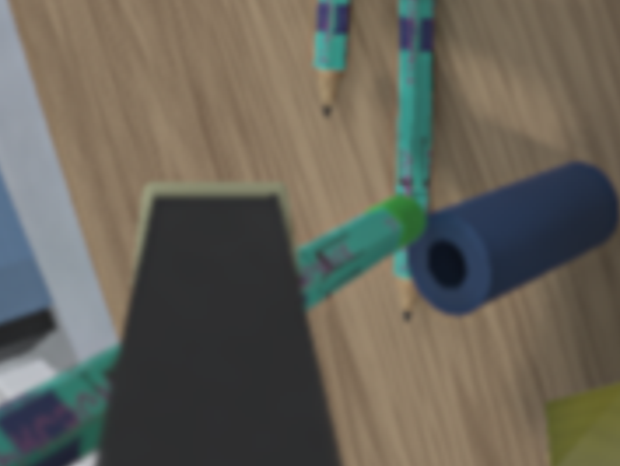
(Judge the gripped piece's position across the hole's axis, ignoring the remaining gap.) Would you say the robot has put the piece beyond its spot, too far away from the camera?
Yes

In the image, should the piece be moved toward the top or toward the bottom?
Bottom

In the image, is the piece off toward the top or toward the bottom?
Top

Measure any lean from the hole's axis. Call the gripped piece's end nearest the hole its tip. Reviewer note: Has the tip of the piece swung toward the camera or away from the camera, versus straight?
The tip has swung 21° away from the camera.

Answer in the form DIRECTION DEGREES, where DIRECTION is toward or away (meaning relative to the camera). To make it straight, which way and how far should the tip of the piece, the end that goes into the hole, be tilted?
toward 21

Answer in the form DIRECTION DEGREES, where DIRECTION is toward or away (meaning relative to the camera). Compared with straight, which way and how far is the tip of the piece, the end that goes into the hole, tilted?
away 21
